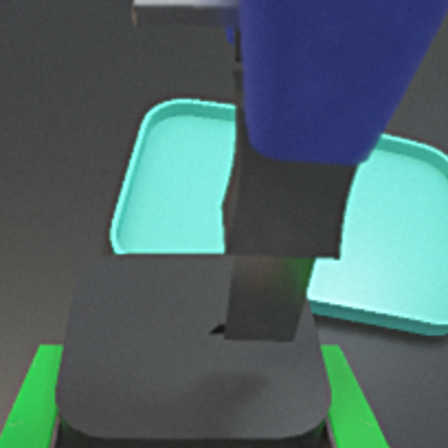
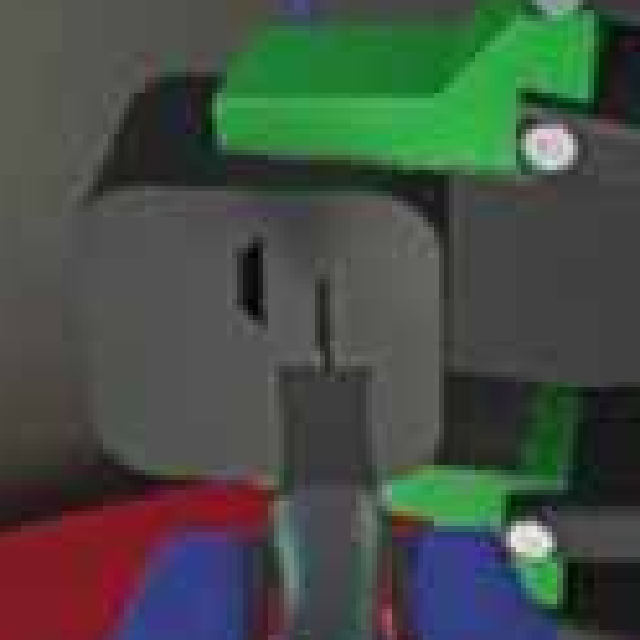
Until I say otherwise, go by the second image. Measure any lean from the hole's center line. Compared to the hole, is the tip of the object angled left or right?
Left.
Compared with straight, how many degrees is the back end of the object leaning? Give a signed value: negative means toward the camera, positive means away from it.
-1.9°
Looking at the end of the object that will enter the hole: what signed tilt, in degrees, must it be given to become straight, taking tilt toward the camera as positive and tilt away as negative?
1.9°
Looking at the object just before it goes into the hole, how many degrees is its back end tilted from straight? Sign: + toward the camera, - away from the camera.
+1.9°
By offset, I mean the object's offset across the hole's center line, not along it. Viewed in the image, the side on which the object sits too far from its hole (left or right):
Right
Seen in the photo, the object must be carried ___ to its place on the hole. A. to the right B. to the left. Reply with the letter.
B
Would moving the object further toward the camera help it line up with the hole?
No
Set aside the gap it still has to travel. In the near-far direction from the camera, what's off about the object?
It's too near the camera.
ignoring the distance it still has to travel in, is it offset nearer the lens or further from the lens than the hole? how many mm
nearer the lens, 2.3 mm
